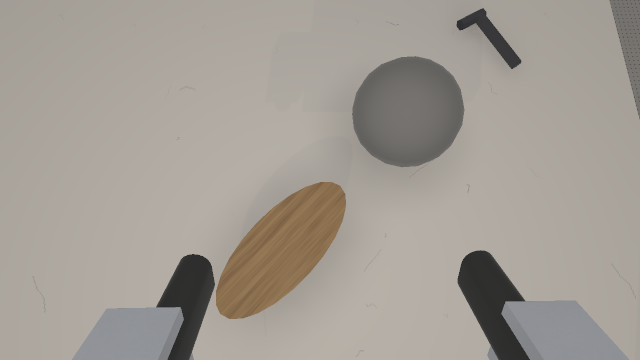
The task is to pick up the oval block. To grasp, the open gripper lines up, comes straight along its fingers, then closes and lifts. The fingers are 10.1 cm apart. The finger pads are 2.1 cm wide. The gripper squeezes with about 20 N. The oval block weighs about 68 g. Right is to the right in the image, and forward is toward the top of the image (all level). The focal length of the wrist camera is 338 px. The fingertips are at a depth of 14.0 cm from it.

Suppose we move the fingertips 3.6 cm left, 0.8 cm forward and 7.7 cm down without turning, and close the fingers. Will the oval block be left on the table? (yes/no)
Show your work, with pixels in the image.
Open fingertips: (192, 255) and (351, 253)
Their height above the table: 2.1 cm
Way in: clear.
The fingers overlap it by 2.4 cm from their tips.
Width at the pads: 6.5 cm
Once gripped, the pads press on it about 10° from head-on.
Weight: about 68 g
Center of mass: (285, 248)
The pads can hold that.
Answer: no
